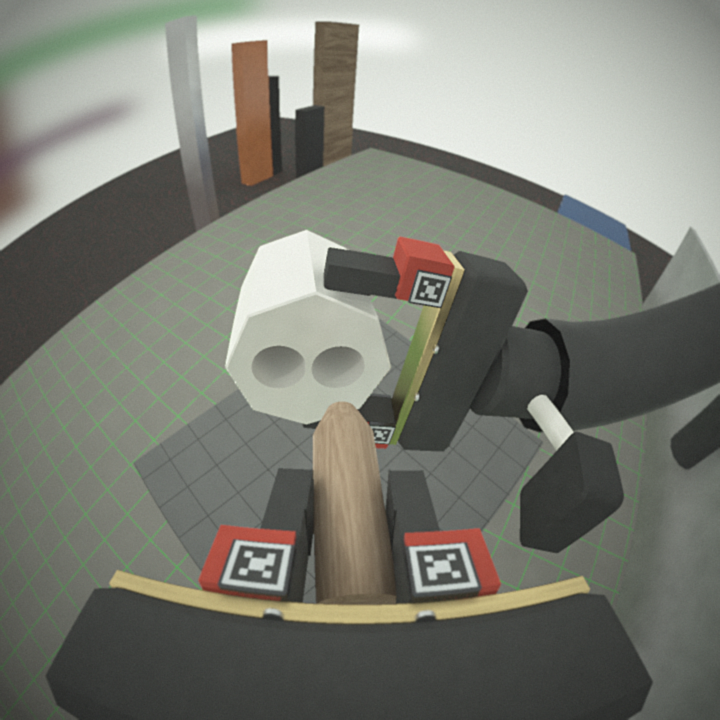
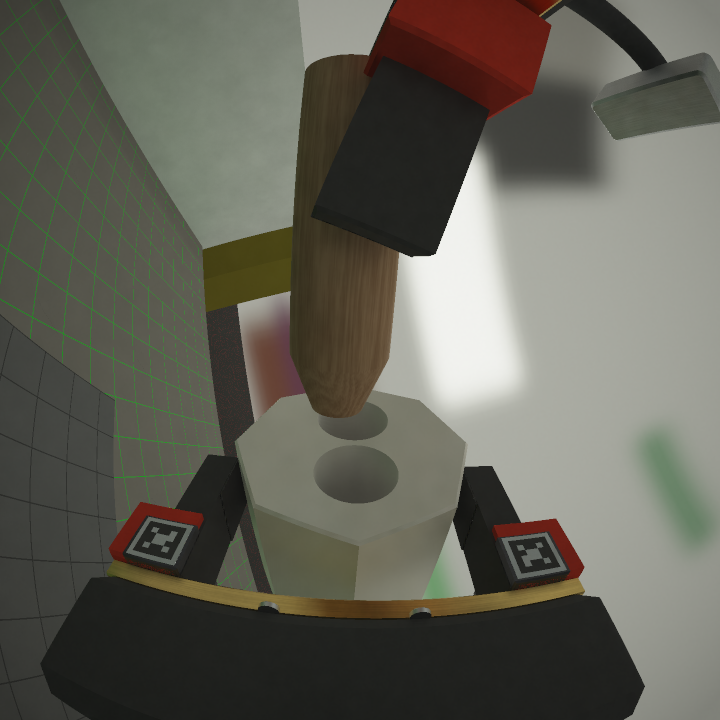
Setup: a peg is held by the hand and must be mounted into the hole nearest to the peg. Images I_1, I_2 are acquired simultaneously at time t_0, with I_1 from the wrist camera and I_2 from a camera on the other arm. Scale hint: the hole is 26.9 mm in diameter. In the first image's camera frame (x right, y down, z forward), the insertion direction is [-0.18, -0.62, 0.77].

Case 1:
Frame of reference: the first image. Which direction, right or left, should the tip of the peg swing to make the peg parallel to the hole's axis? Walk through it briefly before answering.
Tip at [341, 412]
50 mm back along its center line: [348, 507]
If it were straight, that would be at [360, 508]
The difference has a component of 11.2 px left
At about 2.72 px/mm, that's 11.2 / 2.72 = 4.1 mm
Its rear end leans asin(4.1 / 50) = 5° that way, so its tip points right
Final answer: left
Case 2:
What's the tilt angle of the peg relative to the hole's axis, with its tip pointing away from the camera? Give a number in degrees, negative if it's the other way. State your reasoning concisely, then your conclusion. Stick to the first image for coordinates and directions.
Tip at [341, 412]
50 mm back along its center line: [348, 507]
If it were straight, that would be at [360, 508]
The difference has a component of 2.7 px closer to the camera
At about 1.21 px/mm, that's 2.7 / 1.21 = 2.2 mm
Its rear end leans asin(2.2 / 50) = 3° that way, so its tip points farther from the camera
Final answer: 3
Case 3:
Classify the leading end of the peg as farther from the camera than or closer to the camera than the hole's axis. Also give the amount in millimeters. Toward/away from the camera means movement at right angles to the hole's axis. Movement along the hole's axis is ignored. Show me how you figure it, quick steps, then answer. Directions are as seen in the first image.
The first image: tip at [341, 412], hole at [338, 368]
The second image: tip at [336, 405], hole at [356, 471]
Let g be the gap along the axis, d the offset away from the first image's camera, and s the offset to the right in the first image
s ≈ -2.6 mm
In the first image it looks 20.3 mm out along the axis: 0.65 g + 0.76 d + 0.01 s = 20.3
In the second image it looks 18.0 mm out along the axis: 0.72 g - 0.23 d - 0.65 s = 18.0
Solving: g = 24.5 mm, d = 5.8 mm
Final answer: 5.8 mm farther
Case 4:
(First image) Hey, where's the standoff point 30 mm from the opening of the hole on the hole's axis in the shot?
[347, 411]
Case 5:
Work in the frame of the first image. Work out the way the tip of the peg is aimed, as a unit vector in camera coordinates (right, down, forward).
[-0.09, -0.60, 0.80]
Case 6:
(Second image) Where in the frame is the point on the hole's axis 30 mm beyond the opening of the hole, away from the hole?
[361, 390]
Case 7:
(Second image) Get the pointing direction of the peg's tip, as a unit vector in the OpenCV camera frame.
[-0.07, 0.93, 0.35]
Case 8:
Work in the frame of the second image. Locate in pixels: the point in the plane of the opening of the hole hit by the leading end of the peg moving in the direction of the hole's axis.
[335, 469]
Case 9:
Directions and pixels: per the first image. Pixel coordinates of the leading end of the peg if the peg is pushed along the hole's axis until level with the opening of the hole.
[334, 377]
